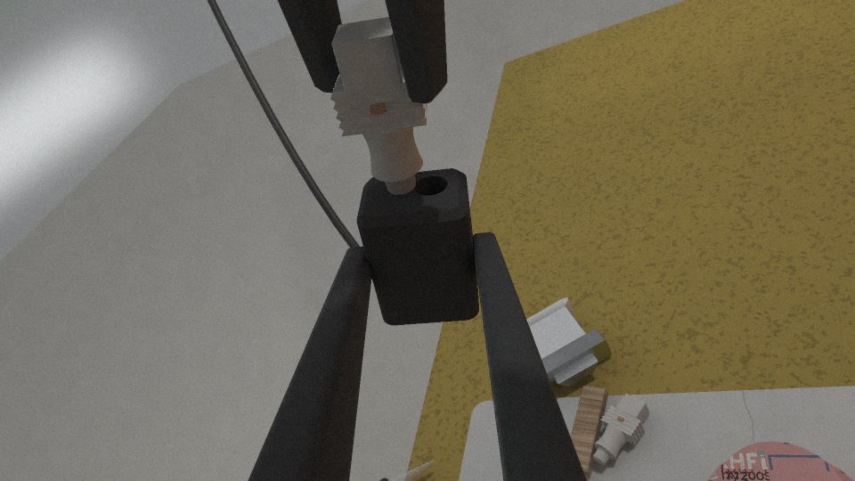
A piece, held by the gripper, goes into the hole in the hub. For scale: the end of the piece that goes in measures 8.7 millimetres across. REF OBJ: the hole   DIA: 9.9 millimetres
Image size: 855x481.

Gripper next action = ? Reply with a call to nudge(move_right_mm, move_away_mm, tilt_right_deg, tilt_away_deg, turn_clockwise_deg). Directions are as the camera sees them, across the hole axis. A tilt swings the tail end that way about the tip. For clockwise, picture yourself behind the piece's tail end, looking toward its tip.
nudge(8.3, -1.8, 2, 1, 0)
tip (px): (401, 186)
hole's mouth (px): (430, 185)
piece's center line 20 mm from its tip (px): (387, 126)
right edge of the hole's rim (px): (447, 182)
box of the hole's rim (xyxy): [413, 175, 447, 195]
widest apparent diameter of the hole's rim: 34 px
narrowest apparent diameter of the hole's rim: 19 px
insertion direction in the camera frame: [0.14, 0.77, 0.63]
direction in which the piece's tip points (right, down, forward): [0.16, 0.75, 0.65]
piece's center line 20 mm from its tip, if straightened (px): (389, 124)
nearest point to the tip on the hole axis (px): (430, 184)
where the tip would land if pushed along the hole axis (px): (401, 187)
